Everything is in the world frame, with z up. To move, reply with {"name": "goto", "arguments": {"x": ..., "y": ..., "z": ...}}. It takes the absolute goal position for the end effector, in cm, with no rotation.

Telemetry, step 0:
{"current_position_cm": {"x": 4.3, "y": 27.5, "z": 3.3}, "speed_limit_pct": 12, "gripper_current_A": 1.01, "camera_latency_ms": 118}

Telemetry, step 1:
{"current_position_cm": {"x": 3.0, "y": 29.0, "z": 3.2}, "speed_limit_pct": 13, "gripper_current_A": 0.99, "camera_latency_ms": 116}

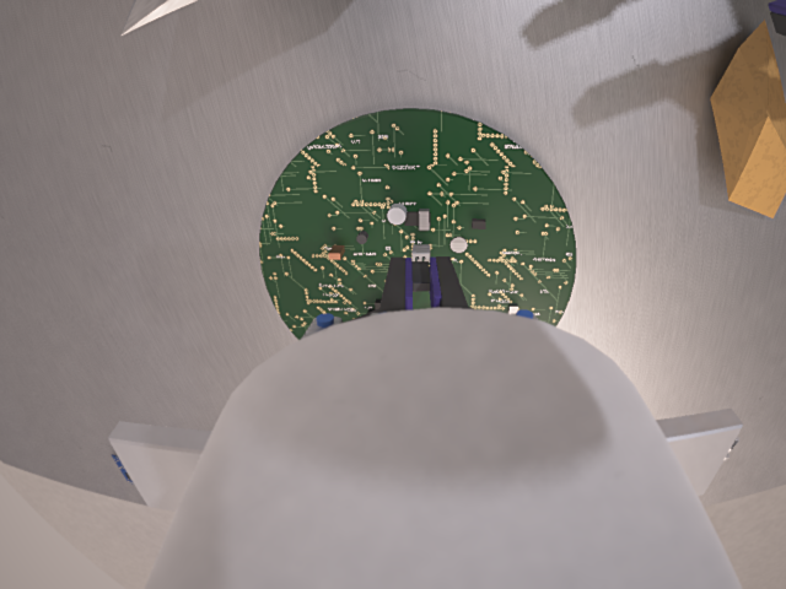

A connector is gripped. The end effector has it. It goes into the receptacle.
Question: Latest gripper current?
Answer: 0.99 A
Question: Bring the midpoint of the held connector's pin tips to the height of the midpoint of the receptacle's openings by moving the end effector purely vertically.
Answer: {"name": "goto", "arguments": {"x": 3.0, "y": 29.0, "z": 2.7}}
